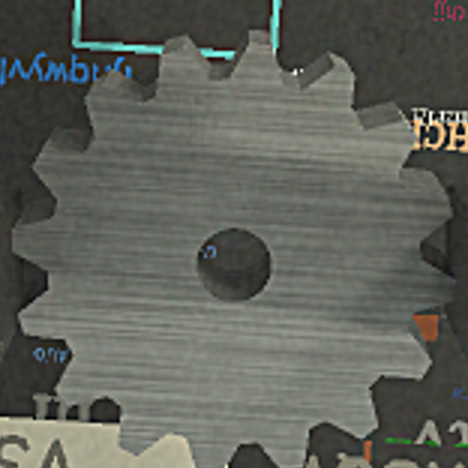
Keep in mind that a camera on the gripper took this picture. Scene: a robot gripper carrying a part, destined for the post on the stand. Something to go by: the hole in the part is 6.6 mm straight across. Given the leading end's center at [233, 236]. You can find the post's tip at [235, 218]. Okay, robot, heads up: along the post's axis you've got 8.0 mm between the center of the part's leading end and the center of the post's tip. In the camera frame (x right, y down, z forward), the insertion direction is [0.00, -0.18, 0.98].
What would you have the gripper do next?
It's lined up and straight, so guide it straight on.

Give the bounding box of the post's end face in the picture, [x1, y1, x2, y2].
[203, 186, 267, 249]

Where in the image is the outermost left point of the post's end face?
[202, 218]

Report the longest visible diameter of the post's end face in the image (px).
64 px

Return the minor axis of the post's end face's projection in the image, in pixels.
62 px

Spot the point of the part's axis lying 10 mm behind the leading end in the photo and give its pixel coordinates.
[234, 261]

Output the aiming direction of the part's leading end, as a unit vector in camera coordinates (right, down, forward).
[0.00, -0.18, 0.98]

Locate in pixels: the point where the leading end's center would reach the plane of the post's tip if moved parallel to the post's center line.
[233, 218]

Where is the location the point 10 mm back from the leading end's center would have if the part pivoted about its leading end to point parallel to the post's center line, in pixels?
[234, 261]
